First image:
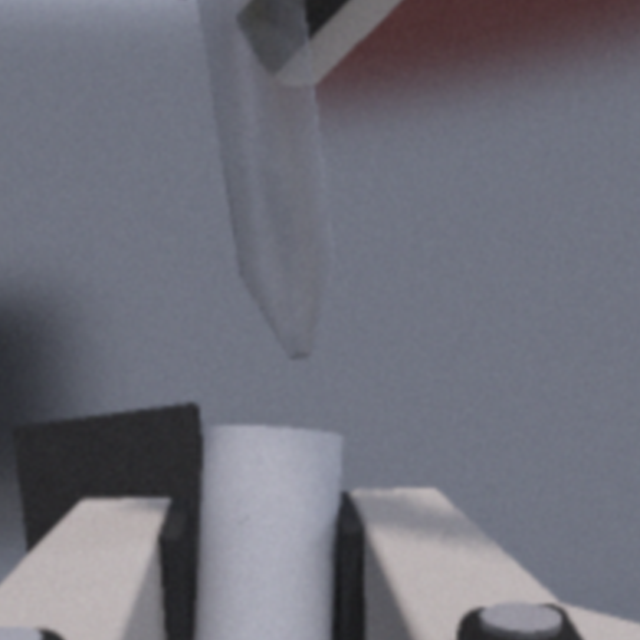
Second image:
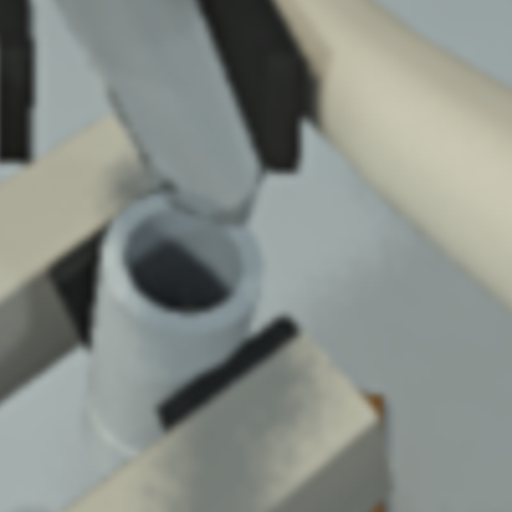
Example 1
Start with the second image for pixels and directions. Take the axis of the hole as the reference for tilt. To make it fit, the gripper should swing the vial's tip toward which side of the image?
Left
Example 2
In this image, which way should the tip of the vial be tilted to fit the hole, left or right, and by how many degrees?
Left, 20 degrees
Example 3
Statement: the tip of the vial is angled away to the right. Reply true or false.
true
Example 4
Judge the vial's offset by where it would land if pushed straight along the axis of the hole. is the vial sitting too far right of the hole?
yes
